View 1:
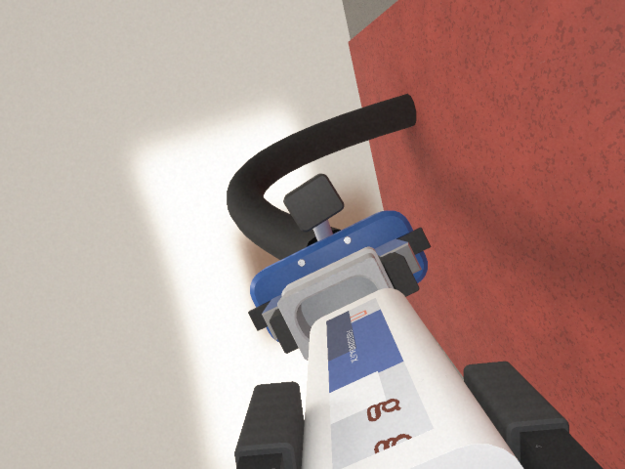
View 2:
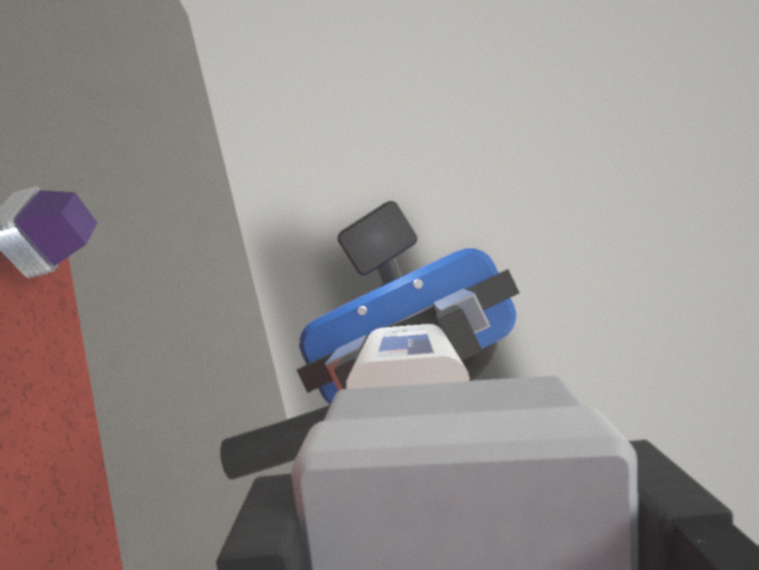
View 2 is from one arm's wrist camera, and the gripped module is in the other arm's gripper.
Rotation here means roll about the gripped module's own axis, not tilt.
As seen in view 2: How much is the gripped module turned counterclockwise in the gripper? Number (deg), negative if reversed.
-21
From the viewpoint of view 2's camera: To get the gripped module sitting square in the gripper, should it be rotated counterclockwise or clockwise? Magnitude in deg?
counterclockwise, 21 degrees
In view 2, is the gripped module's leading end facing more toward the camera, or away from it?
toward
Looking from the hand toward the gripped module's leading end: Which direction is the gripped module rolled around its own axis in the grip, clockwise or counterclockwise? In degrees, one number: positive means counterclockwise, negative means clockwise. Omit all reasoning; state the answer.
21
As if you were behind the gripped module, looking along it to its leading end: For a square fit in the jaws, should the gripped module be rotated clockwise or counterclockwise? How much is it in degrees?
clockwise, 21 degrees
